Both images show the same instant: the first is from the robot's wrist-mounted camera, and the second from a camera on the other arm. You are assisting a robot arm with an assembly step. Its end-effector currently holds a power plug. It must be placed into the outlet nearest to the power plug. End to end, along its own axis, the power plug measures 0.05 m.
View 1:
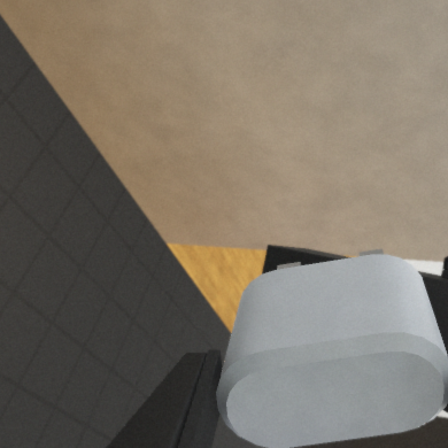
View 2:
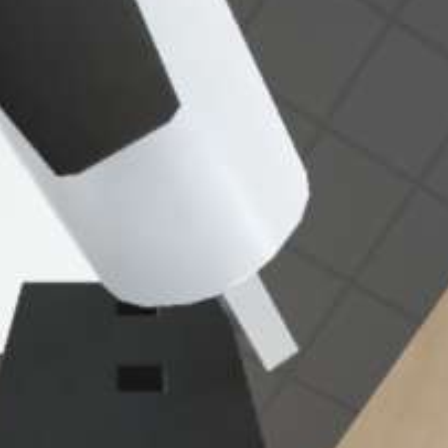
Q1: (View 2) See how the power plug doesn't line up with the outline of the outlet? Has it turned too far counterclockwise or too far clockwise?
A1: counterclockwise
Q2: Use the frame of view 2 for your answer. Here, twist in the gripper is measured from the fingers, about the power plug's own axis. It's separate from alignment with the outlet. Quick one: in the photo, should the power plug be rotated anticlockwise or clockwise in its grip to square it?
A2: It should be rotated clockwise in its grip.
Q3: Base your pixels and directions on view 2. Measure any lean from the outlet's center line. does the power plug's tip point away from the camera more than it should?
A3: yes
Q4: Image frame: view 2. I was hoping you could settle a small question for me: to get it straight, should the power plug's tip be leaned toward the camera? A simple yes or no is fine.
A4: Yes
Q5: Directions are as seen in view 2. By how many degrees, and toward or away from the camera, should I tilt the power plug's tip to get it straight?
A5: 22.5 degrees, toward the camera.
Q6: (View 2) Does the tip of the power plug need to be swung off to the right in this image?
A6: No.
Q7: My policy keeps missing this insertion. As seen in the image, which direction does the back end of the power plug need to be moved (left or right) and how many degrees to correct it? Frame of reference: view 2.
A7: Right, 25.2 degrees
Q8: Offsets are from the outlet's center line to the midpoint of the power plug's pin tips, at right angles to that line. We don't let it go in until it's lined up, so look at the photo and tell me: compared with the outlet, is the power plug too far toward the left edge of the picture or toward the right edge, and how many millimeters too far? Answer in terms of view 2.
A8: Toward the right edge, 10.7 mm
